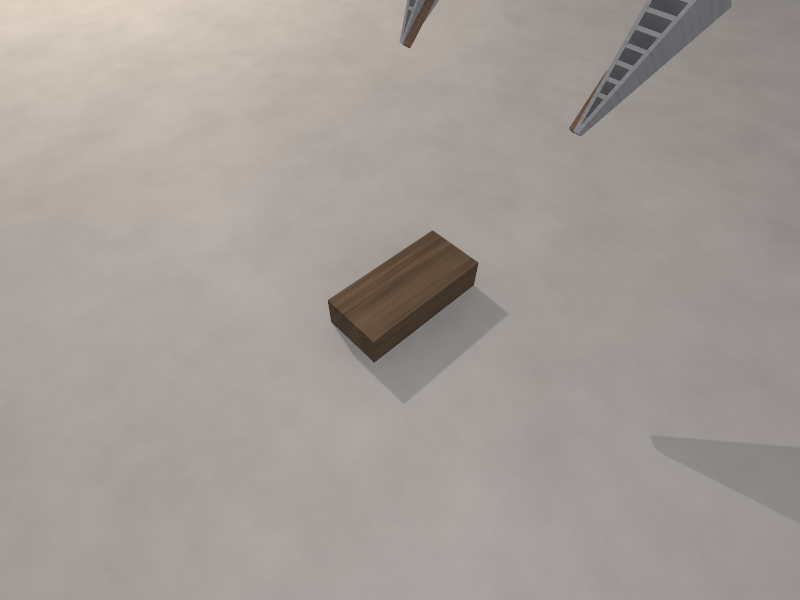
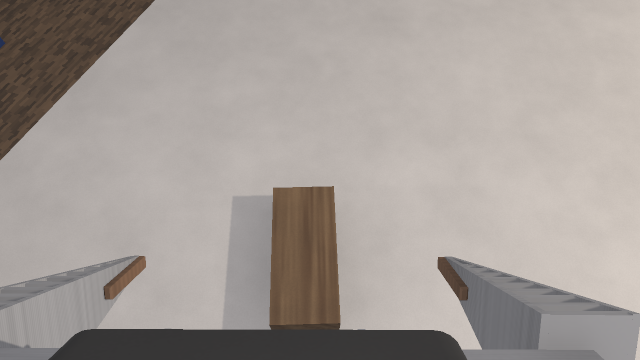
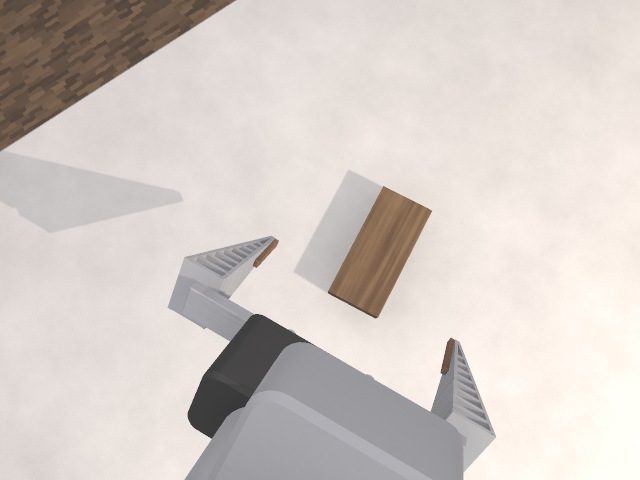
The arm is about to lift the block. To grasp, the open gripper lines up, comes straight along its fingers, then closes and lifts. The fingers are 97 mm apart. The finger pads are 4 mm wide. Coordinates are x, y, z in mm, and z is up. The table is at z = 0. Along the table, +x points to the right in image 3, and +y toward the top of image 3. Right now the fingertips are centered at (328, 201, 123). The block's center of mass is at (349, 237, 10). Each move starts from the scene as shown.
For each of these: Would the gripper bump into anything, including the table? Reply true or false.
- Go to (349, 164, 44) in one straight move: false
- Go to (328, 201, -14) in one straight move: true
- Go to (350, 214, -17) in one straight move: true
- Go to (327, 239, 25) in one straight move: false
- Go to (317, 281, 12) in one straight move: true
